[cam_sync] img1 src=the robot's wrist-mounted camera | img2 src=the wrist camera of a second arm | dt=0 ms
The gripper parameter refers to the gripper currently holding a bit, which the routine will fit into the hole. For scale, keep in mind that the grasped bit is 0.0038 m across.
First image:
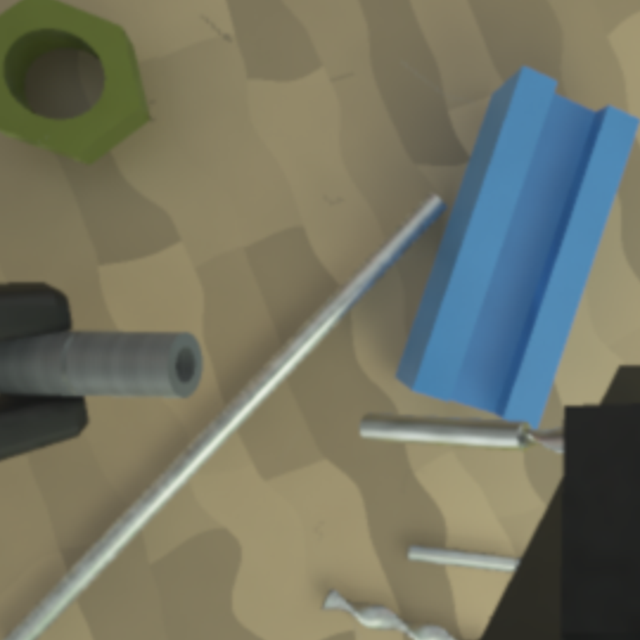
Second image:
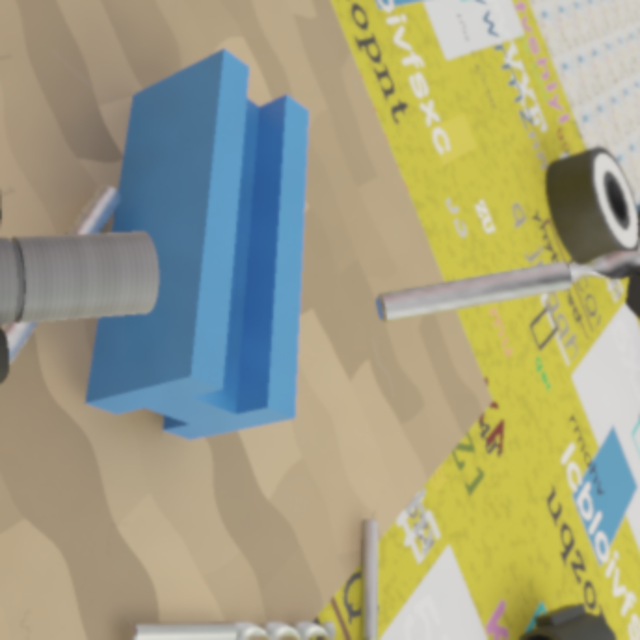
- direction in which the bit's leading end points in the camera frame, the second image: [-0.98, 0.15, -0.16]
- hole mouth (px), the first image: (185, 365)
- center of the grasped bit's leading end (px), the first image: (366, 426)

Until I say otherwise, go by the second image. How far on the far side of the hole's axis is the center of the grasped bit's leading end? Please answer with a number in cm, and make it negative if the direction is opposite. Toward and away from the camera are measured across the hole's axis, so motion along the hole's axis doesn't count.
-0.62
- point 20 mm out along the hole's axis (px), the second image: (291, 263)
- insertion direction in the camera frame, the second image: [-0.88, 0.02, -0.48]
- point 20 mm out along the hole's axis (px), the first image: (318, 367)
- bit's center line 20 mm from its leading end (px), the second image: (527, 282)
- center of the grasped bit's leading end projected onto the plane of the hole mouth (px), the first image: (168, 421)

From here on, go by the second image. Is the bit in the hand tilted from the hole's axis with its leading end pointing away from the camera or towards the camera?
away

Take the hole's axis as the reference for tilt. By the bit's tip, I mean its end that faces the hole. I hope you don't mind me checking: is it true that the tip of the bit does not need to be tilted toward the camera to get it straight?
No
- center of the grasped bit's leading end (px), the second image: (379, 308)
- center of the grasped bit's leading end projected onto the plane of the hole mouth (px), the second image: (166, 327)

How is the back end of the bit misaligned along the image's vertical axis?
Tilted up

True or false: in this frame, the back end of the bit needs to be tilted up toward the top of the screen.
False
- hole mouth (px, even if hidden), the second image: (144, 272)

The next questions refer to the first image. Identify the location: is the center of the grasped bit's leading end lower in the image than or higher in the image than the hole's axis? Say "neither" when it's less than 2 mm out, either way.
lower
